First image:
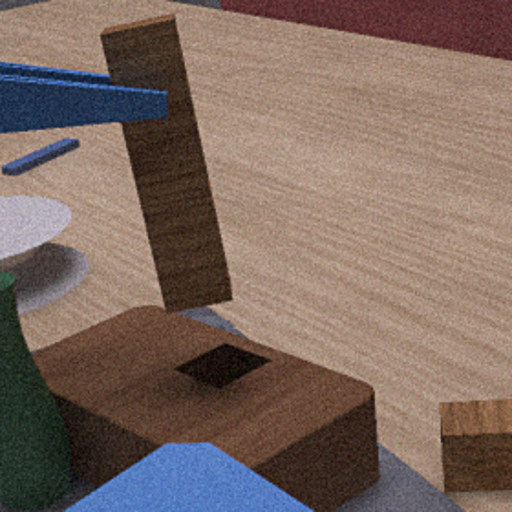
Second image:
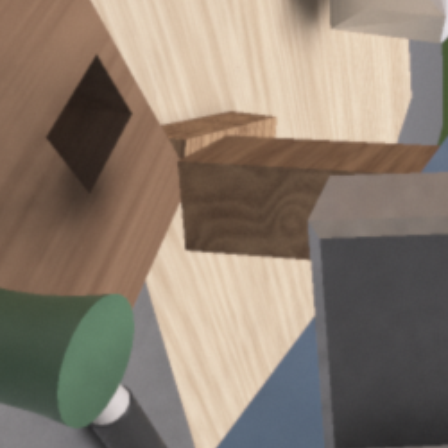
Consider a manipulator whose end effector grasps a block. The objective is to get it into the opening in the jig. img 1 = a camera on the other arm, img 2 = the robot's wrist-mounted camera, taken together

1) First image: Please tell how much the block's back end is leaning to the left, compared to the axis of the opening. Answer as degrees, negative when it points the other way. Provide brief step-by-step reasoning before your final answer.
Tip at (199, 297)
50 mm back along its center line: (156, 107)
If it were straight, that would be at (171, 109)
The difference has a component of 14.9 px to the left
At about 4.07 px/mm, that's 14.9 / 4.07 = 3.7 mm
Its back end leans asin(3.7 / 50) = 4° that way, so its tip points to the right
=> 4
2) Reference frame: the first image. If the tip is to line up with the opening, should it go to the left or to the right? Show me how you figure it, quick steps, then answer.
Tip at (199, 297), opening at (222, 364)
Gap along the axis ≈ 25.4 mm
Pushed straight in, it lands at (211, 381)
Its miss has a component of 12.8 px to the left
Scale that way ≈ 3.56 px/mm
Offset = 12.8 / 3.56 = 3.6 mm
=> right
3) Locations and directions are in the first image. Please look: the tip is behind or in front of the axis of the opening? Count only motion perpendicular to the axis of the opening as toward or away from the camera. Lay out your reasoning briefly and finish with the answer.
The first image: tip at (199, 297), opening at (222, 364)
The second image: tip at (206, 190), opening at (93, 124)
Let g be the gap along the axis, d the offset away from the first image's camera, and s the offset to the right in the first image
s ≈ -3.6 mm
In the first image it looks 18.6 mm out along the axis: 0.9 g + 0.44 d = 18.6
In the second image it looks 10.0 mm across the axis (down is positive): -0.93 d - 0.36 s = 10.0
Solving: g = 25.2 mm, d = -9.4 mm
=> in front
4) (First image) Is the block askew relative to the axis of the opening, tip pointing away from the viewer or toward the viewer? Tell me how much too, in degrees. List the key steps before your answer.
If it were straight, the block would be seen about 67° from end-on
It's seen about 73° from end-on
Its back end leans 73 - 67 = 6° away from the viewer, so its tip points toward the viewer
=> toward, 6 degrees
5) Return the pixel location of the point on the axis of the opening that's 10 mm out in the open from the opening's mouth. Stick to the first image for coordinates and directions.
(217, 333)
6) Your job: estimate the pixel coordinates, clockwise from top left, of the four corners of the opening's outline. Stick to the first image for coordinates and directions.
(172, 369), (225, 342), (272, 360), (219, 388)
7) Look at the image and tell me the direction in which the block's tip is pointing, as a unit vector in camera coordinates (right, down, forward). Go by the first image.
[0.19, 0.89, 0.41]
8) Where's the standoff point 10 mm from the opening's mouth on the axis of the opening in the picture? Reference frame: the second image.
(140, 130)
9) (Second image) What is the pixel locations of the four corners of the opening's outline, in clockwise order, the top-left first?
(96, 53), (132, 113), (89, 194), (45, 137)
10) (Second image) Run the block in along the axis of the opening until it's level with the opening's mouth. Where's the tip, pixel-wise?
(83, 174)
